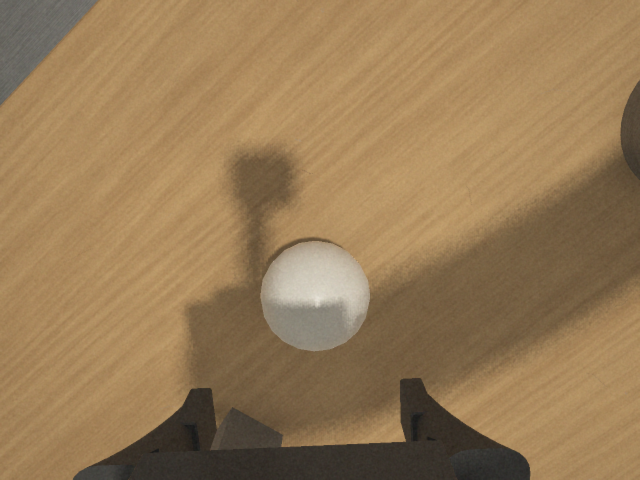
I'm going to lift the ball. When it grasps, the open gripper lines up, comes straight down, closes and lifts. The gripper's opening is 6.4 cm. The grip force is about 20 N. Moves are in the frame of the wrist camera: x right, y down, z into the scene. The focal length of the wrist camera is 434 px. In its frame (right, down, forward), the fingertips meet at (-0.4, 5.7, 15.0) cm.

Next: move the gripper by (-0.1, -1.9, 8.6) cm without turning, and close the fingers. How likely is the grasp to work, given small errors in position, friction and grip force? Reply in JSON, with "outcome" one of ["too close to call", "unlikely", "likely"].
{"outcome": "unlikely"}

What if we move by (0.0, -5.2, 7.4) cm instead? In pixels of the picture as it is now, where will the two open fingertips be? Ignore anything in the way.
(249, 252) and (373, 246)

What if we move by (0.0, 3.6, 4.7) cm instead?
(239, 448) and (380, 442)

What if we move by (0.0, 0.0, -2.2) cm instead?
(196, 438) and (413, 428)

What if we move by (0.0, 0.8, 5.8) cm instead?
(244, 378) and (377, 371)

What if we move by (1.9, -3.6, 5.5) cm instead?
(282, 288) and (418, 281)

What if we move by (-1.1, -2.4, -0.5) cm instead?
(176, 342) and (368, 333)

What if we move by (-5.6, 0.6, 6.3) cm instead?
(130, 372) and (260, 366)

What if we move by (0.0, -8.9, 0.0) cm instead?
(214, 153) and (400, 143)
